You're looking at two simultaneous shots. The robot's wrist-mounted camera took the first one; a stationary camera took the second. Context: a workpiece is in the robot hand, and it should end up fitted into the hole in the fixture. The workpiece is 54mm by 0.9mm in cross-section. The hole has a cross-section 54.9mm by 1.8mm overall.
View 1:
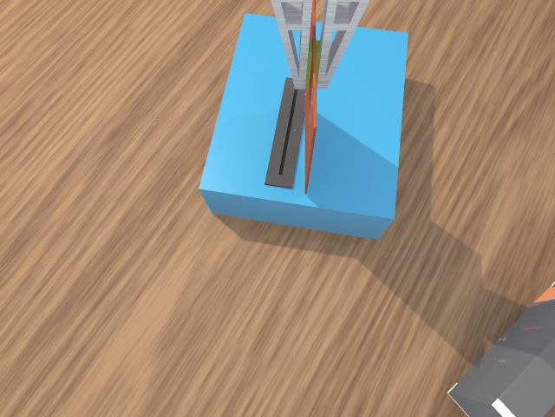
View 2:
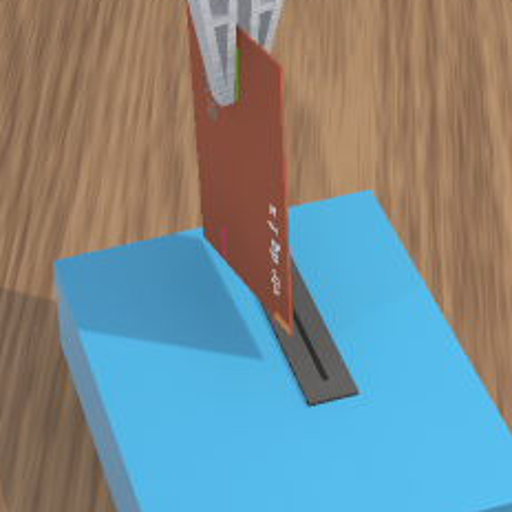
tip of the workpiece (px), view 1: (305, 143)
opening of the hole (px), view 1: (288, 129)
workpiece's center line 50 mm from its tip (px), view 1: (309, 99)
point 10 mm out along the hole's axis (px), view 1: (289, 119)
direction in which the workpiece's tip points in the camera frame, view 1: [0.04, 0.19, 0.98]
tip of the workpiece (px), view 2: (246, 283)
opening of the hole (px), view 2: (291, 310)
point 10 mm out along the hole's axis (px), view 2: (293, 286)
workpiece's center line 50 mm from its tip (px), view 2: (237, 137)
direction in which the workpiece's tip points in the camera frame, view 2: [0.09, 0.83, 0.55]
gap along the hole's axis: 4 mm
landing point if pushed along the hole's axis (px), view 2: (245, 294)
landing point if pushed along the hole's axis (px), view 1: (305, 148)
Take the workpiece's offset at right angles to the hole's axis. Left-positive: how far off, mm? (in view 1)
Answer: -9 mm
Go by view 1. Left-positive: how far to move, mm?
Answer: 9 mm
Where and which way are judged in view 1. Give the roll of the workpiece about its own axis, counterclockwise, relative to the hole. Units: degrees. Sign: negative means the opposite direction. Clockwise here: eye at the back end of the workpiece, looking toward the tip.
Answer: 9.0
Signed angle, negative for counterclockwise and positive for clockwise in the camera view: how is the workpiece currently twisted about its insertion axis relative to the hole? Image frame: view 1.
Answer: -9.0°
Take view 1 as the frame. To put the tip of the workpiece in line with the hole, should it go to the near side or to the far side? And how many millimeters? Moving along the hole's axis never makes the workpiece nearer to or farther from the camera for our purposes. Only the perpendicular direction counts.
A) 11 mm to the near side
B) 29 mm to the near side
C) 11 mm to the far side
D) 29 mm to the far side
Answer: C
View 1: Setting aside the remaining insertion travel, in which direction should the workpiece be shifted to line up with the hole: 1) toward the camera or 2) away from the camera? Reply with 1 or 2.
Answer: 2
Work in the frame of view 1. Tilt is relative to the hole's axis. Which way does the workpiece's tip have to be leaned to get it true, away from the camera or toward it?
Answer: Toward
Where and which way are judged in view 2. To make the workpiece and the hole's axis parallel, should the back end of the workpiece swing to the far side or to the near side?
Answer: near side
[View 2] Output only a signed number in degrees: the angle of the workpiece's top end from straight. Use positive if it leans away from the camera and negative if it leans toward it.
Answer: 8.6
